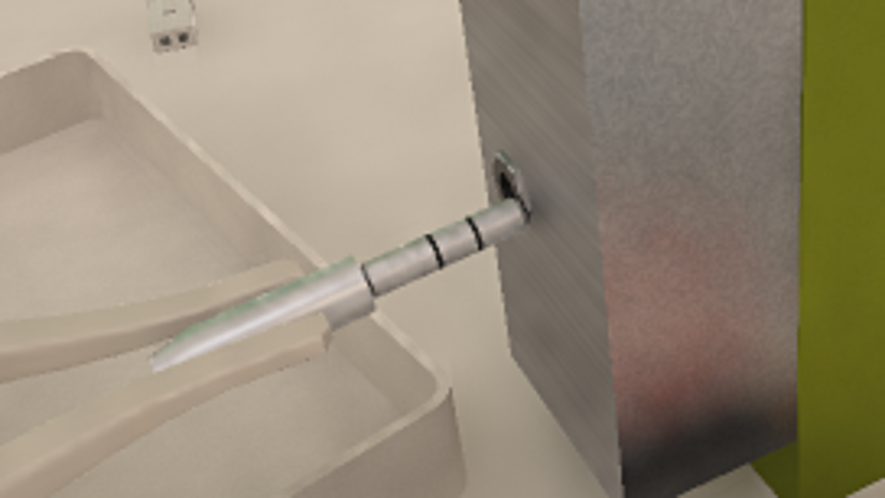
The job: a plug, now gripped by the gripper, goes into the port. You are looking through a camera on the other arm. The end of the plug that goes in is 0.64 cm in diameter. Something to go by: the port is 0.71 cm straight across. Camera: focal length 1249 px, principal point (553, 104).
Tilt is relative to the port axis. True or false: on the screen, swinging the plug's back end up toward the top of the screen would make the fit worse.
False
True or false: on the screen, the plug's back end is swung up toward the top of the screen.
False
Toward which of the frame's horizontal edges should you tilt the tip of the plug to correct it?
Toward the bottom edge
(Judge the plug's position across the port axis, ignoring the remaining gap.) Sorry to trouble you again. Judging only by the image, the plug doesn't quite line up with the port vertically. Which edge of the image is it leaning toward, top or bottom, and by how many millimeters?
Bottom, 4 mm
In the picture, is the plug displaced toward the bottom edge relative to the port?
Yes
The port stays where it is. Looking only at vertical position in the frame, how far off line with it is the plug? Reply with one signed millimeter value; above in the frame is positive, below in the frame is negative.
-4 mm
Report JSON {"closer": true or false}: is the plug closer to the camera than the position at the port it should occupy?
{"closer": true}
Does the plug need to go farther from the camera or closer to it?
Farther from the camera, by 5 mm.
